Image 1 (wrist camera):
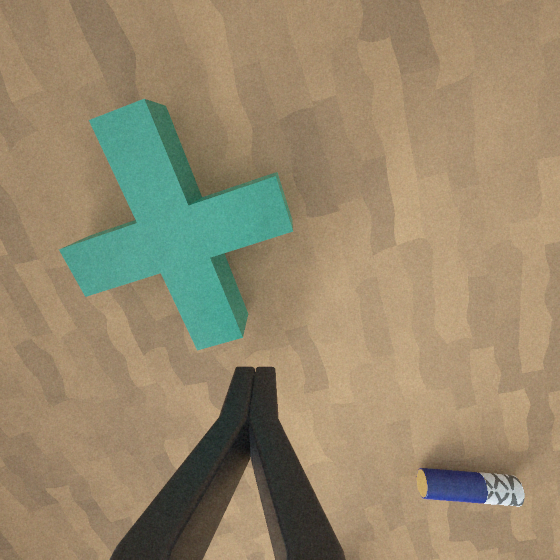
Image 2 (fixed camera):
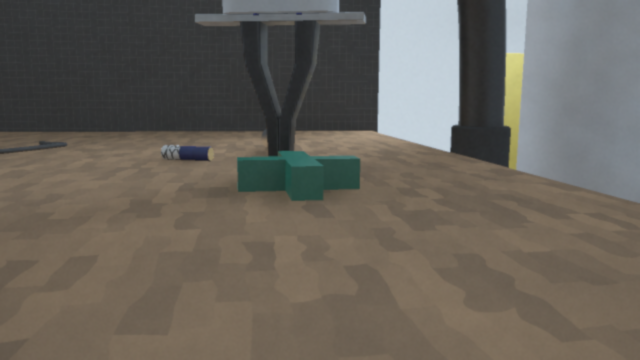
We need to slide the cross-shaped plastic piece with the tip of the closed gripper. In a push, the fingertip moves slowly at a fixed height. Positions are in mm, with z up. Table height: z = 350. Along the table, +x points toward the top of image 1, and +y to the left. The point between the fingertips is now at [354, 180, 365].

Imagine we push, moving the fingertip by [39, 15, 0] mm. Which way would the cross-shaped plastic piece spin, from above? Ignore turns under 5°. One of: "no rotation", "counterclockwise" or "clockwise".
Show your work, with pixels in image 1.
The push goes from [255, 387] to [216, 308].
In image 1, it goes mostly up.
The center of mass is at [182, 233]. Projected to the push's height, it's at [179, 236].
The push's line passes through the center of mass.
Pushing up, through the center of mass, slides it with almost no turn.
Answer: no rotation
